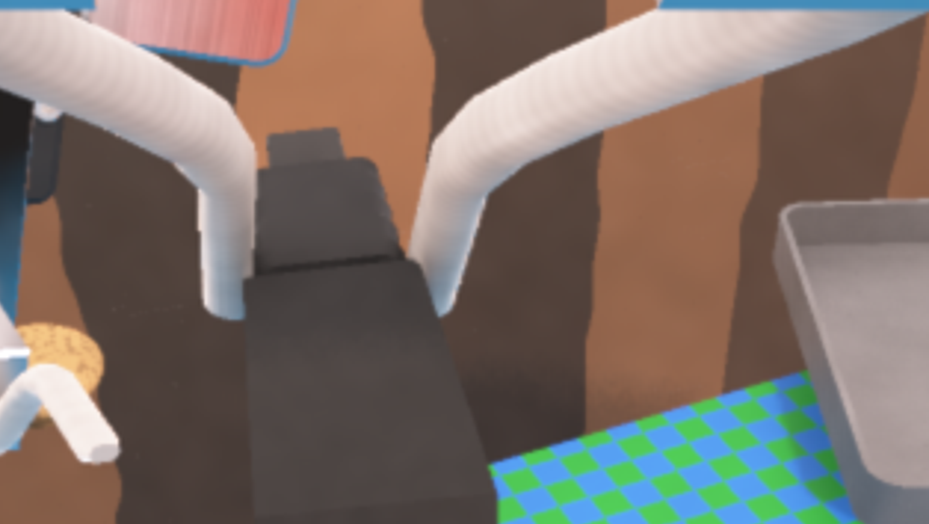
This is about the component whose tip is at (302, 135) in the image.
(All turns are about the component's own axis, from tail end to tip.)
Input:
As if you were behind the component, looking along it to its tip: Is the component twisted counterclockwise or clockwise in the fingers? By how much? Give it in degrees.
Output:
Counterclockwise, 6.4°
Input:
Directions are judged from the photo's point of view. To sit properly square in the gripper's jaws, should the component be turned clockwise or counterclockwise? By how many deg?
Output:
Clockwise, 6.4°
